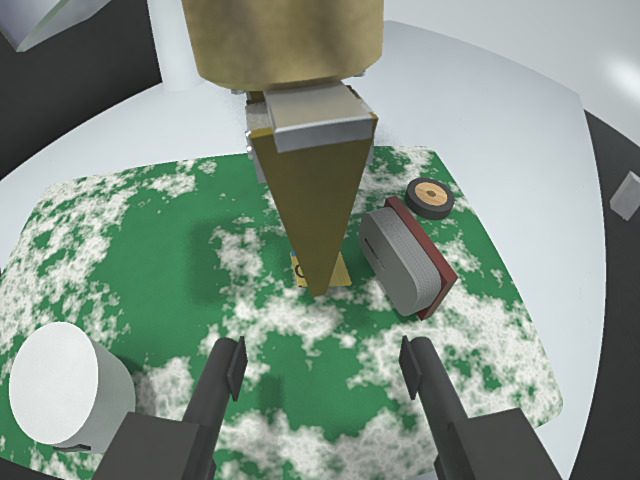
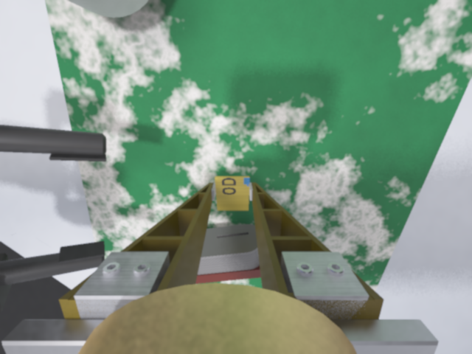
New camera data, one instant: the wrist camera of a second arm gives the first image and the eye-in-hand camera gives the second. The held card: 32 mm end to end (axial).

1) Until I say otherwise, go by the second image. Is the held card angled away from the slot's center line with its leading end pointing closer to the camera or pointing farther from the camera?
farther
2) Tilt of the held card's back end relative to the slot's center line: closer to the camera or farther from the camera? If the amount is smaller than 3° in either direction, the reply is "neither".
closer
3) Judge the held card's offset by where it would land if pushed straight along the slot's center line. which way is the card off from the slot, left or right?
right
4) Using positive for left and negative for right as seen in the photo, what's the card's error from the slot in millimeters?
-4 mm
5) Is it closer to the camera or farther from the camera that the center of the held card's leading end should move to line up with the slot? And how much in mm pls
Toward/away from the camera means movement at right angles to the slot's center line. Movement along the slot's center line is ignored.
9 mm closer
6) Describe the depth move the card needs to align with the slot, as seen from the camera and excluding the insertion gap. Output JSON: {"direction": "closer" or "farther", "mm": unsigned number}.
{"direction": "closer", "mm": 9}
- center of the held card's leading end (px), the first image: [345, 268]
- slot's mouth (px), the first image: [374, 253]
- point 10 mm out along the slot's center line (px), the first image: [359, 258]
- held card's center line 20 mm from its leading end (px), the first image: [314, 268]
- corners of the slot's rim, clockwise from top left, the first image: [365, 237], [384, 268], [383, 271], [364, 240]
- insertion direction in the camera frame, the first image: [0.93, -0.26, 0.26]
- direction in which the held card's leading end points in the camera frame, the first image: [0.94, 0.02, 0.35]
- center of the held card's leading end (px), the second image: [232, 209]
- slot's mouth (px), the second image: [232, 235]
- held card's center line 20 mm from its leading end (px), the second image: [232, 190]
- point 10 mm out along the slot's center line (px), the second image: [230, 224]
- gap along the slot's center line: 17 mm
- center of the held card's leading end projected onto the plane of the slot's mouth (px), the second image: [236, 227]
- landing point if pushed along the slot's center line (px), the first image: [369, 260]
